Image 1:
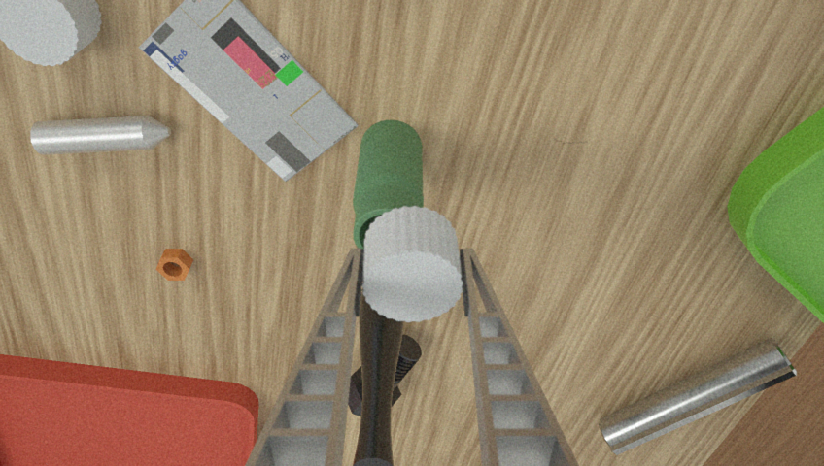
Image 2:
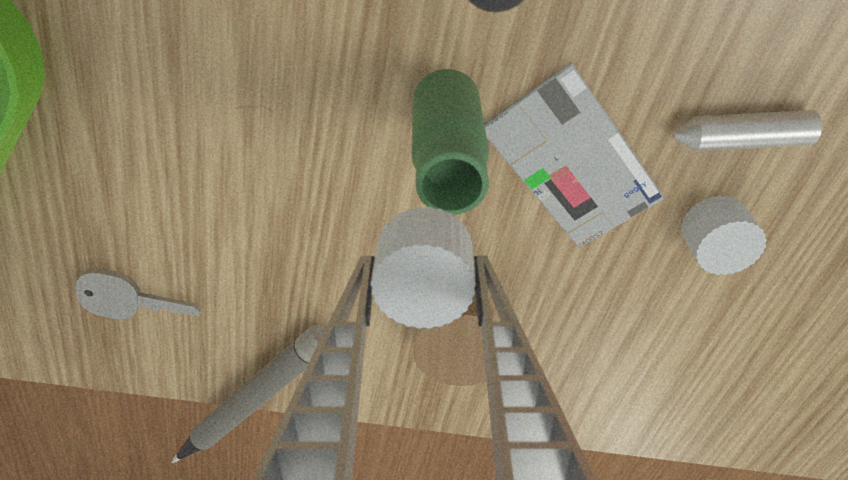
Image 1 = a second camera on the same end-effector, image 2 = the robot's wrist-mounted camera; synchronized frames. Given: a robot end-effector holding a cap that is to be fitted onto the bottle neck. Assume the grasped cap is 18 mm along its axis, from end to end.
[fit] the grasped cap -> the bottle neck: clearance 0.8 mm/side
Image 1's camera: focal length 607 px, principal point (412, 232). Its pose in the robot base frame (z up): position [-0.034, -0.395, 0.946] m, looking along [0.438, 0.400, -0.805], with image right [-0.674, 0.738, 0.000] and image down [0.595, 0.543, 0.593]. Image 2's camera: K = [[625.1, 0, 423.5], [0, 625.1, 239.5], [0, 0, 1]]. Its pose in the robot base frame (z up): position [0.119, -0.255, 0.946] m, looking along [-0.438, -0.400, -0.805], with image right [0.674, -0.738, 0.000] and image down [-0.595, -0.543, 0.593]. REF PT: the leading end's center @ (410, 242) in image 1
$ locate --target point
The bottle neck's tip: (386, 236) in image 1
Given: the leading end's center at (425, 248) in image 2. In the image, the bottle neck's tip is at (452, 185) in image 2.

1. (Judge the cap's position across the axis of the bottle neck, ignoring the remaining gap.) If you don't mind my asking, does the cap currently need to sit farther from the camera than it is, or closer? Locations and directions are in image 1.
farther
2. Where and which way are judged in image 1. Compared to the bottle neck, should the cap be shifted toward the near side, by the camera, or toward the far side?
Toward the far side, 10.4 mm.
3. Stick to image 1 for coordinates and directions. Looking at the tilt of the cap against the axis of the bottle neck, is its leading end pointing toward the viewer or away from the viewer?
toward
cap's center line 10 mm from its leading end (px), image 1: (411, 266)
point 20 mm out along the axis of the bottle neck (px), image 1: (383, 278)
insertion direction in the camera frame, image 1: [0.00, -0.59, 0.81]
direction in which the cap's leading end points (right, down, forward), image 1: [-0.03, -0.64, 0.76]
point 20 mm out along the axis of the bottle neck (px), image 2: (455, 225)
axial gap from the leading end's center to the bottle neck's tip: 16.3 mm
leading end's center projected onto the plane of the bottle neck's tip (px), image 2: (425, 215)
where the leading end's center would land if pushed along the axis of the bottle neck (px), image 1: (410, 210)
